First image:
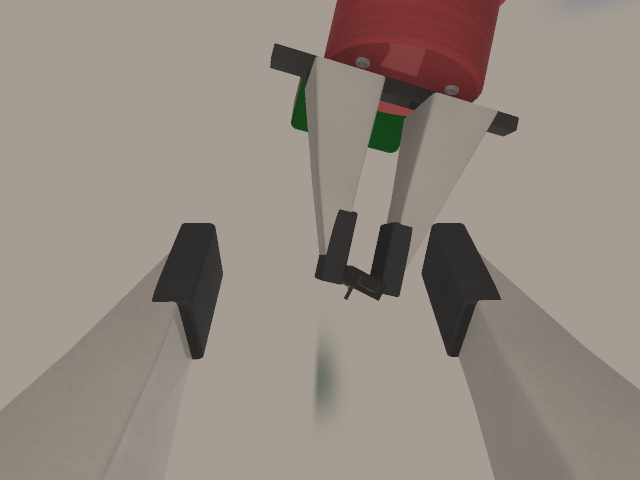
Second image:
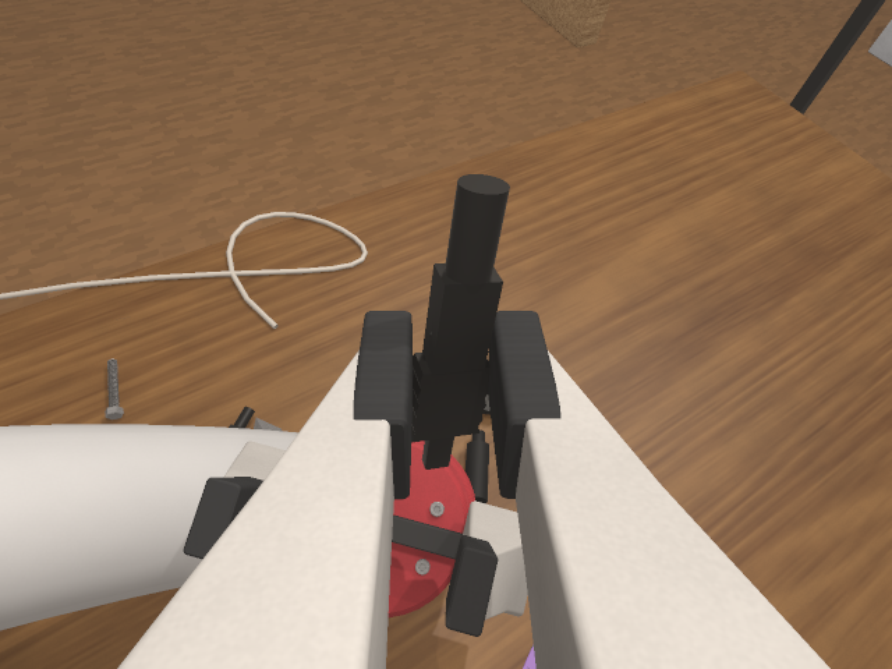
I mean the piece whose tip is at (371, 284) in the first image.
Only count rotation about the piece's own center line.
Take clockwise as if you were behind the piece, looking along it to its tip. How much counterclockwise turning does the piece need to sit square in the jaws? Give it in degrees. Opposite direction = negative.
-15.3
